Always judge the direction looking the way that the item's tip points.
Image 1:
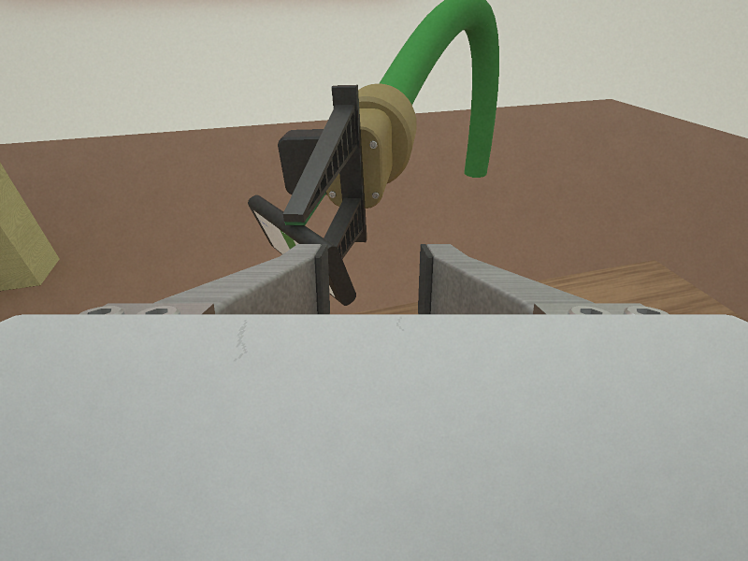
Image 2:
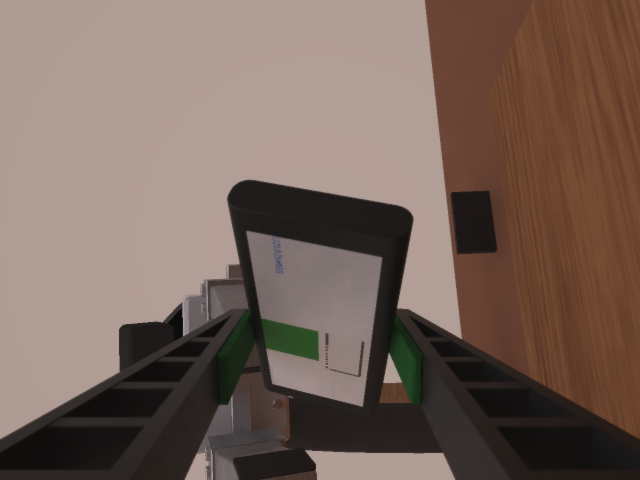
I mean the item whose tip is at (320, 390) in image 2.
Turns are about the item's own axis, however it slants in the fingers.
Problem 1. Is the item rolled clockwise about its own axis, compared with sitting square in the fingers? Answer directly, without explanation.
yes
